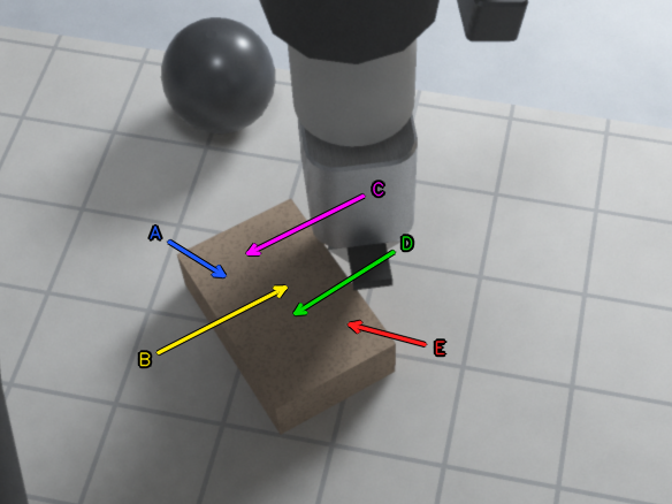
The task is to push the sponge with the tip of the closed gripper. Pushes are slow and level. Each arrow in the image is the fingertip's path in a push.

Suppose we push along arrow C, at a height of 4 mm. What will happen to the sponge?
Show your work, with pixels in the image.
The push goes from [363, 196] to [248, 253].
In the image, it goes mostly left.
The center of mass is at [285, 312]. Projected to the push's height, it's at [287, 323].
The push's line passes above the center of mass.
Pushing left, above the center of mass, turns it counterclockwise.
Answer: It slides, and turns counterclockwise by about 30° (seen from above).
